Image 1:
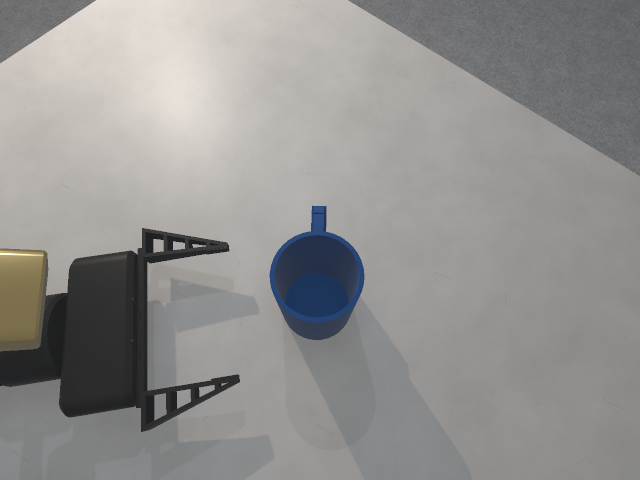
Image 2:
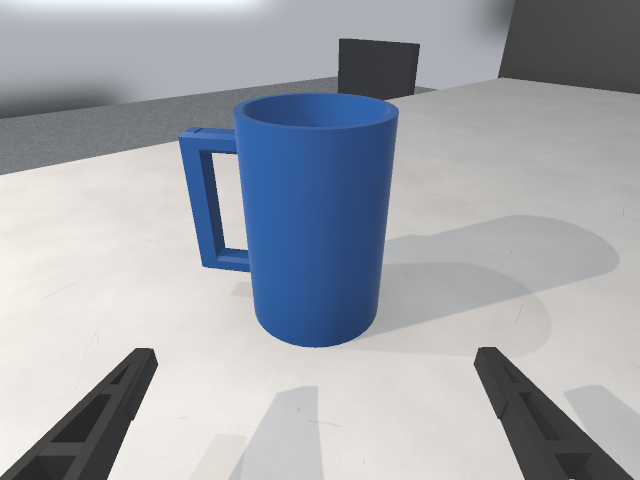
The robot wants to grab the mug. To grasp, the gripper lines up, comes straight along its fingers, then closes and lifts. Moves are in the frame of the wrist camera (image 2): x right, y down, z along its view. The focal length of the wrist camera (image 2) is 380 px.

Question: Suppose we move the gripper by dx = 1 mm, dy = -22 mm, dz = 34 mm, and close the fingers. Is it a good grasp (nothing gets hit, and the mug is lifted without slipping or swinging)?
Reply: No

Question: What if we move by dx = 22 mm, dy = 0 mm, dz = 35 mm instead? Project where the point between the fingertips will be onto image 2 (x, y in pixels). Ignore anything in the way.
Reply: (368, 331)

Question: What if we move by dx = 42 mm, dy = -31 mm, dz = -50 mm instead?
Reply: (513, 280)
